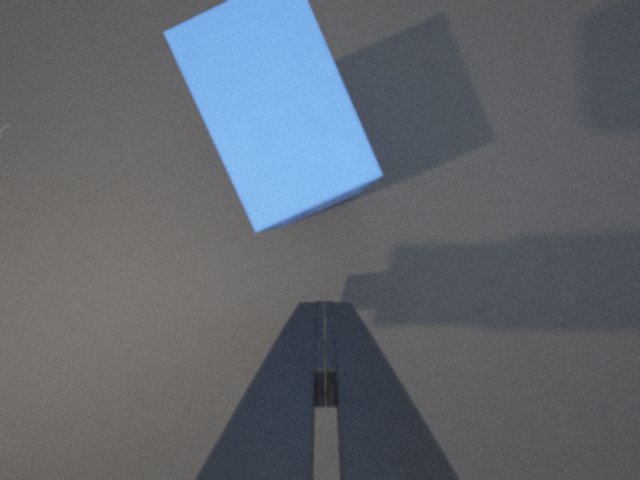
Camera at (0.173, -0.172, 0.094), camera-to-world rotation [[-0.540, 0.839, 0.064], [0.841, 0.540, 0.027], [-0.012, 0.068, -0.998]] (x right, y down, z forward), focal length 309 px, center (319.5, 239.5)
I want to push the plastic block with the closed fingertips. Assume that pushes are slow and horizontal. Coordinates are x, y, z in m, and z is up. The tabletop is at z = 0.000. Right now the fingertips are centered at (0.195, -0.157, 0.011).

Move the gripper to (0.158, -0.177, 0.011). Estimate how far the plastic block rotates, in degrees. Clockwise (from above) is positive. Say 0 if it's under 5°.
-18

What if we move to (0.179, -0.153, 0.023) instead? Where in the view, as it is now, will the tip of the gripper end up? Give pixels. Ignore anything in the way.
(376, 283)
